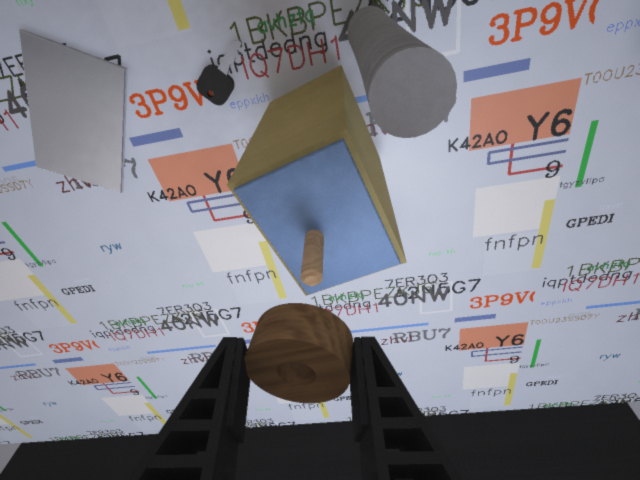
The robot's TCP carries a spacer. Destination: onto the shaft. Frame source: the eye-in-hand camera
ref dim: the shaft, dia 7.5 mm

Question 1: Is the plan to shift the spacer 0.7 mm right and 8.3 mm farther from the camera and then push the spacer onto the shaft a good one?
No. Swing the spacer's back end 6° right, pivoting on its leading end. Then make that move, and push it straight on.

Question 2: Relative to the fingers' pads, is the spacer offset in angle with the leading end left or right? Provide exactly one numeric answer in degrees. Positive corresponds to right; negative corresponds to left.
9

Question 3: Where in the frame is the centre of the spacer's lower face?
(304, 336)

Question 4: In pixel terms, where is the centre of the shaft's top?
(311, 280)

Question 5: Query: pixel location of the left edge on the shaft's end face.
(304, 280)

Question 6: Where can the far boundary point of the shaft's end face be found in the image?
(310, 285)

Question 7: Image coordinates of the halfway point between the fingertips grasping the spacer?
(300, 350)

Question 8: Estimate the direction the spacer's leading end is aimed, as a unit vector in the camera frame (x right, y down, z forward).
[0.14, -0.58, 0.80]

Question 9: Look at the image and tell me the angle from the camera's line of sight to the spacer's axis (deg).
52

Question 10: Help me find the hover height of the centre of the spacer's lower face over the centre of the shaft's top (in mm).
29.6

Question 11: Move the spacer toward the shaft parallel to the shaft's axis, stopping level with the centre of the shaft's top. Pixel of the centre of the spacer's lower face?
(310, 261)
